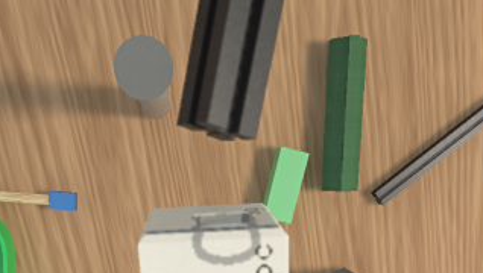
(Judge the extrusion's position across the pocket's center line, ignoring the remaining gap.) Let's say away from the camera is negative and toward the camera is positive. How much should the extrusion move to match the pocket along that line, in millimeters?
-11 mm

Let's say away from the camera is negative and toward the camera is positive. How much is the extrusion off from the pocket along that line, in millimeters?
+11 mm

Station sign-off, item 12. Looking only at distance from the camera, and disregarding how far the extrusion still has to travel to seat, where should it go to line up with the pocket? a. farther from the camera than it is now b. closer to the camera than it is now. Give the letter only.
a

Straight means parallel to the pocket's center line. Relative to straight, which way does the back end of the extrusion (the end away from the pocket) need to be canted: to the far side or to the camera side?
Camera side

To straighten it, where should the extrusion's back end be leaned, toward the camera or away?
It should be leaned toward the camera.

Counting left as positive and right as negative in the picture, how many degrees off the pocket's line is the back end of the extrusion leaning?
-14°

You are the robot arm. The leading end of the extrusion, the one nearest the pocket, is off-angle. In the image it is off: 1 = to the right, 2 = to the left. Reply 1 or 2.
2

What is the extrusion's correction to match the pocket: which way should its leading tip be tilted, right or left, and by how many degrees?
Right, 14 degrees

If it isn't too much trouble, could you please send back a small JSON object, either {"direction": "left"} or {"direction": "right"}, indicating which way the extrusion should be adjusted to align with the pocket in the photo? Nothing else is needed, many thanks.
{"direction": "right"}
